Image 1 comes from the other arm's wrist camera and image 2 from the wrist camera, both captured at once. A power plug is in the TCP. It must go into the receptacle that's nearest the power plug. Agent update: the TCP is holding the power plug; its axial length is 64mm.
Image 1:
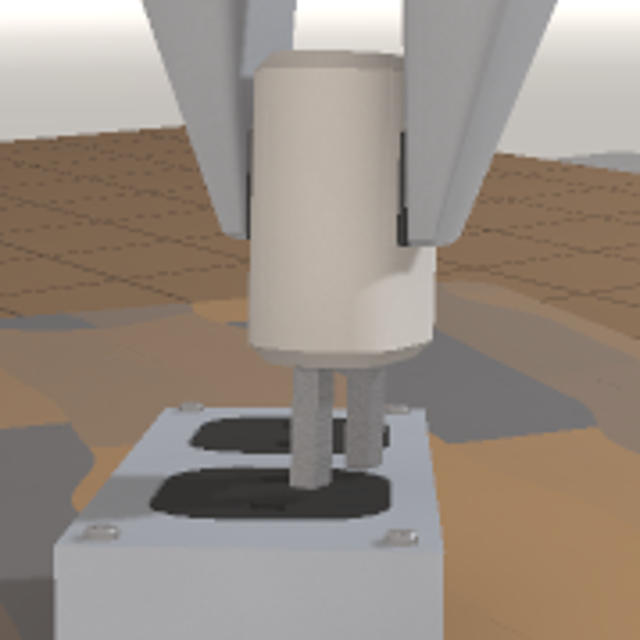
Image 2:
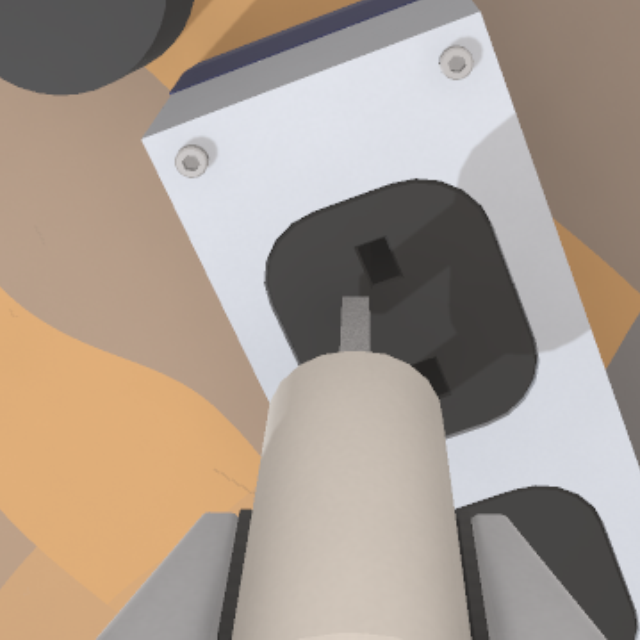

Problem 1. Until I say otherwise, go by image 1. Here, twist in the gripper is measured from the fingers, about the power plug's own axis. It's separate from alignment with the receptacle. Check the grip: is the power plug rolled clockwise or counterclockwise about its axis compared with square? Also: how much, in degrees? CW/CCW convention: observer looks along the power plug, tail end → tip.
Counterclockwise, 2 degrees

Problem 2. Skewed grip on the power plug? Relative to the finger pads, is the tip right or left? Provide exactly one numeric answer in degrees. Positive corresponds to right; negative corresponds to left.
0

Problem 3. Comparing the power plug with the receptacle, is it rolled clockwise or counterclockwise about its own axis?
Clockwise

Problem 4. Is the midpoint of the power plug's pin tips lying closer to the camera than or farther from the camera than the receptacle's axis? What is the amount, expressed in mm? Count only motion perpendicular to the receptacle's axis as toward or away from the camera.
Farther, 4.8 mm

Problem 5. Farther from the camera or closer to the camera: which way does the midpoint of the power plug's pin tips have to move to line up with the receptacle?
Closer

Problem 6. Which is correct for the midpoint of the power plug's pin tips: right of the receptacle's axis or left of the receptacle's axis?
Right

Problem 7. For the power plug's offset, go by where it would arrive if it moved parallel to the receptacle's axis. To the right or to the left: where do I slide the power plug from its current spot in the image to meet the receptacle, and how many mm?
To the left, 9.9 mm

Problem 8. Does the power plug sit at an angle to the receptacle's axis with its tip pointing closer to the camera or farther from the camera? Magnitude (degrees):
Closer, 1 degree
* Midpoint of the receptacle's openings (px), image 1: (272, 491)
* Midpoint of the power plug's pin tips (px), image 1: (338, 476)
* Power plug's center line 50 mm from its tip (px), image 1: (347, 149)
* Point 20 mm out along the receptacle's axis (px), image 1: (273, 360)
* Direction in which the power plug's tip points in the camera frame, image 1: [-0.02, 0.99, 0.10]
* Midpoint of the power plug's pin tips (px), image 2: (357, 376)
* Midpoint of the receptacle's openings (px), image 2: (404, 322)
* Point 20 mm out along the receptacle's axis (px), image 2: (413, 403)
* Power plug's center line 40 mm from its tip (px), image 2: (354, 592)
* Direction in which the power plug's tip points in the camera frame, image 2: [-0.01, -0.31, 0.95]
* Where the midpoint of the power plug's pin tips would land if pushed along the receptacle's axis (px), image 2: (357, 370)
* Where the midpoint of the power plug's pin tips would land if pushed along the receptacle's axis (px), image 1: (337, 486)

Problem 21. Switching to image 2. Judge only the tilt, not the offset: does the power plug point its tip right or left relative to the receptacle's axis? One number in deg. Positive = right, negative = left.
1

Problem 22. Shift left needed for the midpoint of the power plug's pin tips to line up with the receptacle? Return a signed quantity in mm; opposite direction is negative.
-7.7

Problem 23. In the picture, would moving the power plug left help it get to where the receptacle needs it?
No
